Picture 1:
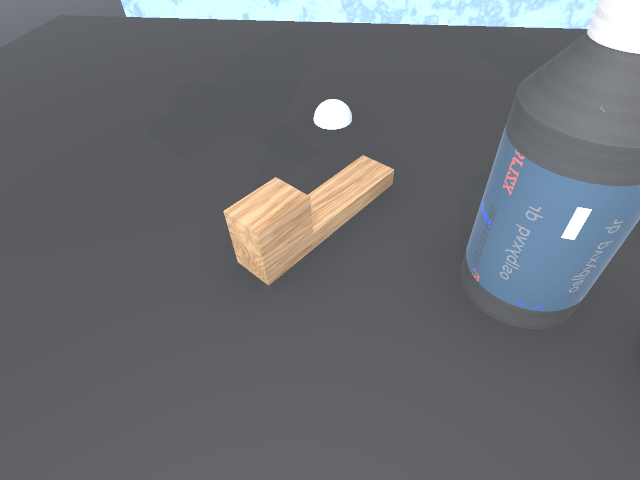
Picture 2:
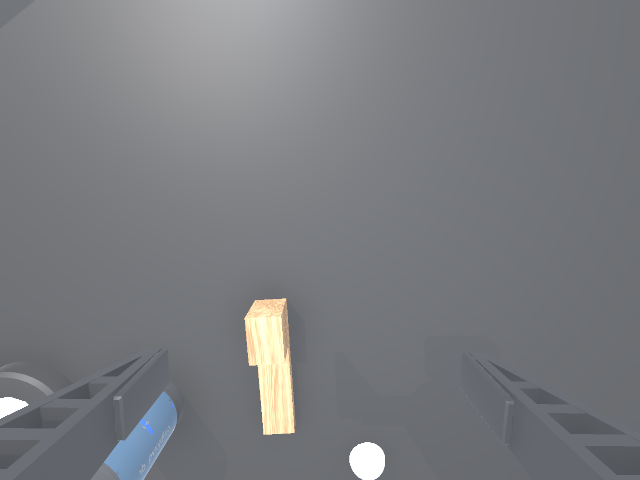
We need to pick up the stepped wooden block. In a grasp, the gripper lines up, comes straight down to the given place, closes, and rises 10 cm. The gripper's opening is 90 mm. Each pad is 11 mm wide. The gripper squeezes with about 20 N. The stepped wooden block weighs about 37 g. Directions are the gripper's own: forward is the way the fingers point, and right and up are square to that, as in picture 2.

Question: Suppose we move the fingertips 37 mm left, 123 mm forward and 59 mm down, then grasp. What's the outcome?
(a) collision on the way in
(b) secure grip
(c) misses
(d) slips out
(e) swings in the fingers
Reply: c
